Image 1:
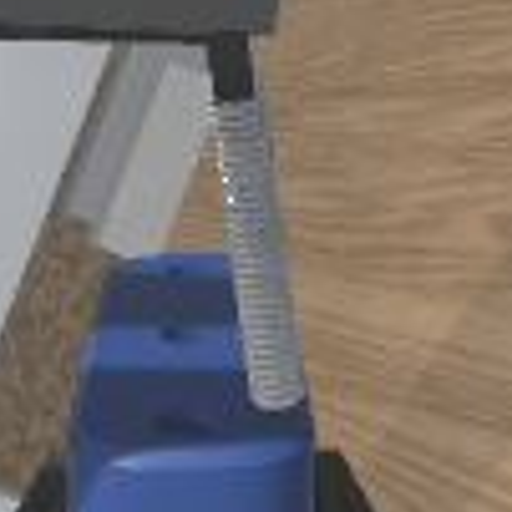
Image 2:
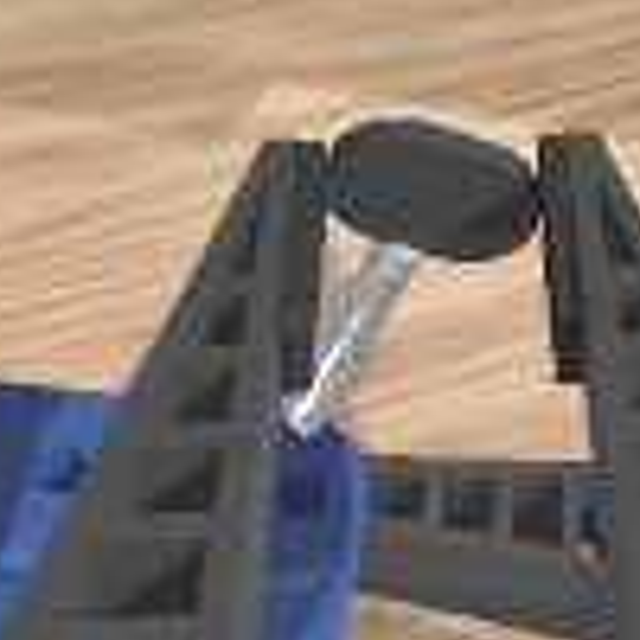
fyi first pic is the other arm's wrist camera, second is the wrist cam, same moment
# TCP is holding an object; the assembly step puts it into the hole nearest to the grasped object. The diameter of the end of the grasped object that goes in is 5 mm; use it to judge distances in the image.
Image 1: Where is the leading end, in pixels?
(278, 394)
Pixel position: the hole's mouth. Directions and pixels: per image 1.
(184, 423)
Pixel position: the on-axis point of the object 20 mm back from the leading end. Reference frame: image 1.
(250, 199)
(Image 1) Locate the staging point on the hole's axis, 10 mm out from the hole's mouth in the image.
(182, 318)
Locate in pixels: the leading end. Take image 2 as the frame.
(302, 413)
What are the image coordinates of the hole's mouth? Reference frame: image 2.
(299, 494)
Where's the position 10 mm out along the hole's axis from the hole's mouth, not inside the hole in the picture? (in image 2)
(308, 426)
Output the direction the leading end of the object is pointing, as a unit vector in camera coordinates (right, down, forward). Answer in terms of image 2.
[-0.39, 0.71, 0.59]
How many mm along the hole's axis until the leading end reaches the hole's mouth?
2.5 mm
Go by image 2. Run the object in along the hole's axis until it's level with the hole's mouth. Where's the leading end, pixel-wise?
(300, 429)
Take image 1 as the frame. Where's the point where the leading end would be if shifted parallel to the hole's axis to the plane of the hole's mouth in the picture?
(277, 419)
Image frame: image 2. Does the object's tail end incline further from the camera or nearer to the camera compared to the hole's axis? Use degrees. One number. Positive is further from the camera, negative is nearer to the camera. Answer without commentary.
-8
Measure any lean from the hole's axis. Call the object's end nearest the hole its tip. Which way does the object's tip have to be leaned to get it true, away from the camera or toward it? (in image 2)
Toward
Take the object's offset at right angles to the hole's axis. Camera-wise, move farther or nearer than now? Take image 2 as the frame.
Nearer
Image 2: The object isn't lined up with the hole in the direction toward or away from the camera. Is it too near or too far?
Too far
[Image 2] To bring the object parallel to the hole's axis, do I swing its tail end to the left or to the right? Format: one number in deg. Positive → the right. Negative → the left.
-14
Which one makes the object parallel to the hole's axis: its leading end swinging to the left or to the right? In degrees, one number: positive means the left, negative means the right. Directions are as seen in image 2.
-14
